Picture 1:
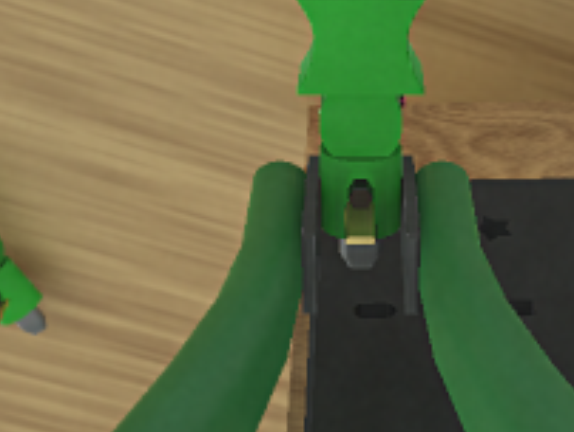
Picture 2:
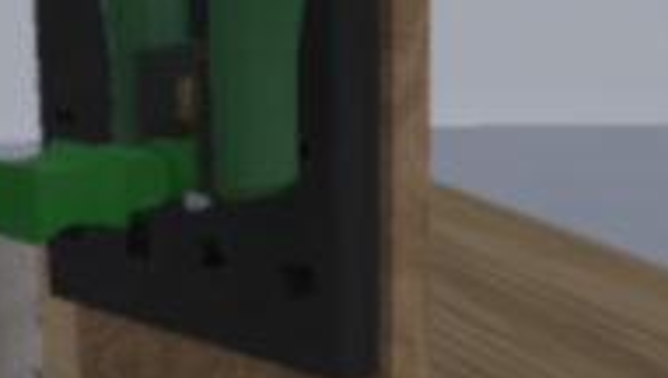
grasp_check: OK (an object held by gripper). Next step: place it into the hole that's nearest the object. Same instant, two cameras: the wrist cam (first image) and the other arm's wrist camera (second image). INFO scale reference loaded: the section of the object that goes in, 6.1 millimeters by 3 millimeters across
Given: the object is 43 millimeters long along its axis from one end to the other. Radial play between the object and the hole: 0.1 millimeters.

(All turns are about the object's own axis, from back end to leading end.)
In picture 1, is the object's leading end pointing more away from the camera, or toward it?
Away
